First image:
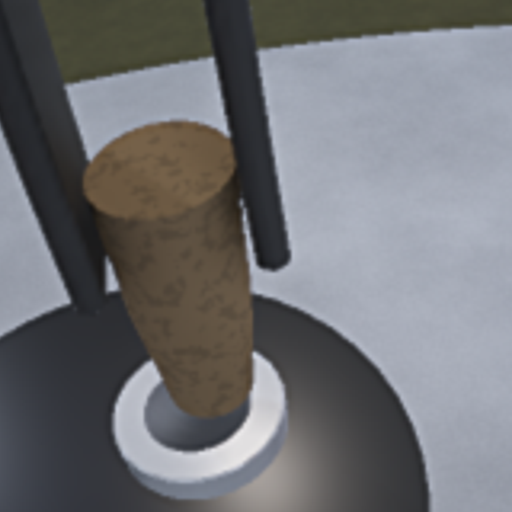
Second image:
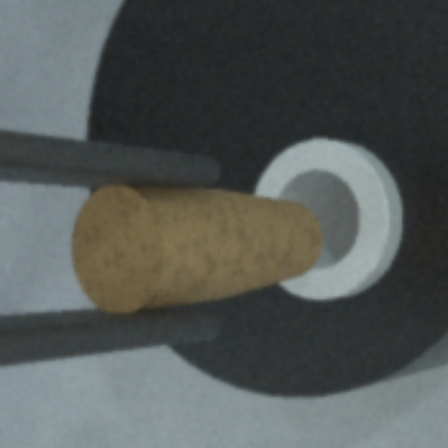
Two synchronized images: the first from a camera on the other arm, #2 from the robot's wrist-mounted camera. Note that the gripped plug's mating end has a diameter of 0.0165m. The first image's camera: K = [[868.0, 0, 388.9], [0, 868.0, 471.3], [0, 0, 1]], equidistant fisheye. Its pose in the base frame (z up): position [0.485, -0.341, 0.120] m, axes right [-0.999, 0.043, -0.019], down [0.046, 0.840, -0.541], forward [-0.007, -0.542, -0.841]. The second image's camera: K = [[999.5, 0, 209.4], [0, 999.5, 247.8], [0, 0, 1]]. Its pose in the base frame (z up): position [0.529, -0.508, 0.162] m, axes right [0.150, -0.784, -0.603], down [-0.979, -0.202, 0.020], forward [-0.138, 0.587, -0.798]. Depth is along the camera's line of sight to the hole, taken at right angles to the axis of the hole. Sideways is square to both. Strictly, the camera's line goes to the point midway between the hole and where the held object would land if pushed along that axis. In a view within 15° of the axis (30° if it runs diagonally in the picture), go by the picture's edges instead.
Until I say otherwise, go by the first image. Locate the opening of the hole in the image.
[197, 406]
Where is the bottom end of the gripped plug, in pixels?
[211, 381]
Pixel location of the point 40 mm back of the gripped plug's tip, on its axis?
[160, 170]
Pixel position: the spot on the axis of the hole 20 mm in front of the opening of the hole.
[169, 317]
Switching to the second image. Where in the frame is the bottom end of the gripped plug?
[290, 239]
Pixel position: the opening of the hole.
[315, 219]
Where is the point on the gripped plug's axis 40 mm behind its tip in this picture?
[118, 249]
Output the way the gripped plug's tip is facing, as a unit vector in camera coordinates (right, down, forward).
[0.64, -0.04, 0.77]
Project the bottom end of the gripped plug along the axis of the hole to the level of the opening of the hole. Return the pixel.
[310, 238]
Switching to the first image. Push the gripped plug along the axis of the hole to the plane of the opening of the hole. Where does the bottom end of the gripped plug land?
[218, 407]
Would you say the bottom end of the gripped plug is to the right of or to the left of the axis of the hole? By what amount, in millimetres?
Right, 3.1 mm
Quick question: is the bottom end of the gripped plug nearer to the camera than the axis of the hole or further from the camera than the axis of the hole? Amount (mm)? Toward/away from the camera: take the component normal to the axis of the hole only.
Nearer, 1.5 mm
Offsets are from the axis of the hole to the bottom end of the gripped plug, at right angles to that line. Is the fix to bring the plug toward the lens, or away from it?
Away from the lens, 1.5 mm.
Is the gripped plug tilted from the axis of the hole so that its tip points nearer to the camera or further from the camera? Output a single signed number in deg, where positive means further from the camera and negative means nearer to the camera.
3
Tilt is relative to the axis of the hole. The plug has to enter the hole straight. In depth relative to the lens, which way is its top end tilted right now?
Toward the lens
